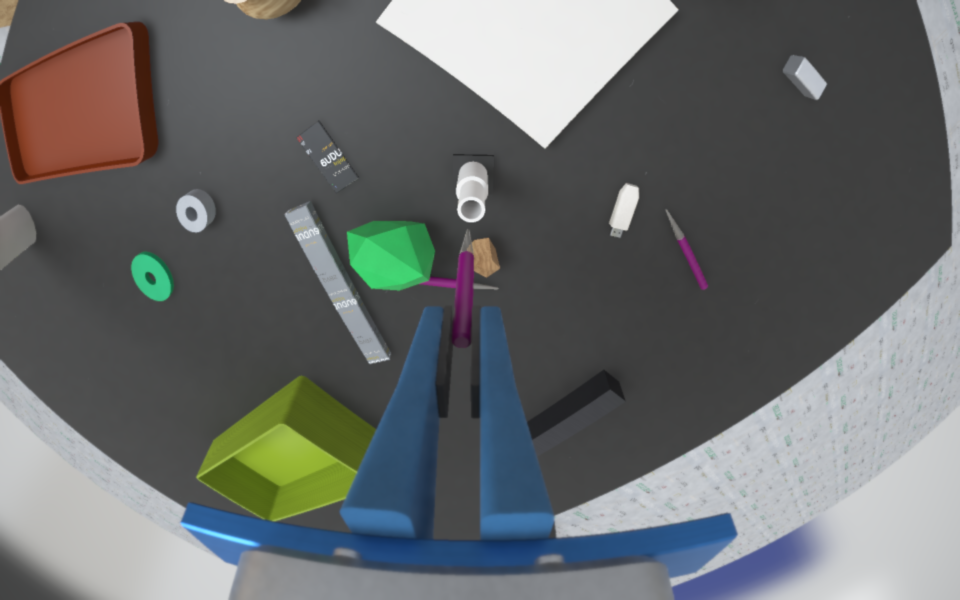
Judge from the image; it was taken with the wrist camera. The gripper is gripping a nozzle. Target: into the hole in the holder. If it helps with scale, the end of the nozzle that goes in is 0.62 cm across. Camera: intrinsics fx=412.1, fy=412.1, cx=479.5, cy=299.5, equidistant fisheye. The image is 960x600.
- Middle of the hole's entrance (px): (471, 209)
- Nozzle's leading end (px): (468, 230)
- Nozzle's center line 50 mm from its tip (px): (464, 290)
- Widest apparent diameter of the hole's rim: 21 px
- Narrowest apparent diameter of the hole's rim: 19 px
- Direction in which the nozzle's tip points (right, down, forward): [0.00, -0.57, 0.82]
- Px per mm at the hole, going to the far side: 1.9
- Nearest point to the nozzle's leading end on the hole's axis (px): (470, 219)
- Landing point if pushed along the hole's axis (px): (468, 220)
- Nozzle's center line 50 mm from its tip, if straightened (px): (464, 290)

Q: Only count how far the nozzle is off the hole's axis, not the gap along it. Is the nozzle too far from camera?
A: Yes

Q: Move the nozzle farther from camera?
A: No
